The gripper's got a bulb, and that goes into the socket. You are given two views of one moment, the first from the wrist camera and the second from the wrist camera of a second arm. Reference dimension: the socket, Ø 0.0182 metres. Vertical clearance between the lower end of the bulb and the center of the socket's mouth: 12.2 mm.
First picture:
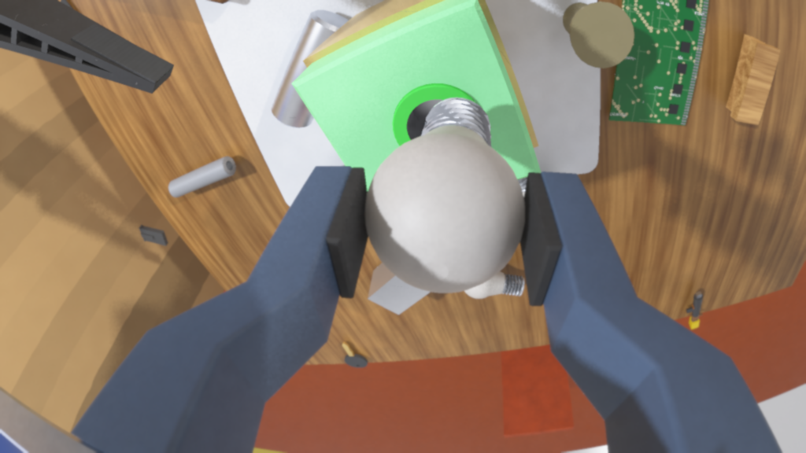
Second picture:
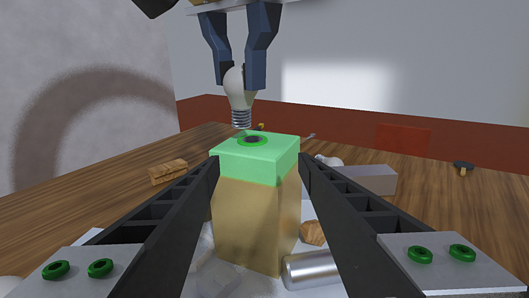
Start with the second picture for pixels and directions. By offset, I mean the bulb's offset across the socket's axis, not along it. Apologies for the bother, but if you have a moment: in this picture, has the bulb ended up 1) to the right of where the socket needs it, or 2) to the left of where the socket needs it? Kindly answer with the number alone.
2
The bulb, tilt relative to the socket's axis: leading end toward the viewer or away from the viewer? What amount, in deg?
4° away
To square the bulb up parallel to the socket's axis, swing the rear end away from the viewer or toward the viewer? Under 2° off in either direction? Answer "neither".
away
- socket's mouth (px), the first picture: (437, 127)
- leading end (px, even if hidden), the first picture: (458, 125)
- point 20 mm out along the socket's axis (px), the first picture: (435, 163)
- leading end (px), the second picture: (241, 125)
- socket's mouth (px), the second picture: (252, 139)
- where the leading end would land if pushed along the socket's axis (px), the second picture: (242, 139)
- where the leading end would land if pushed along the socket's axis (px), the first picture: (457, 107)
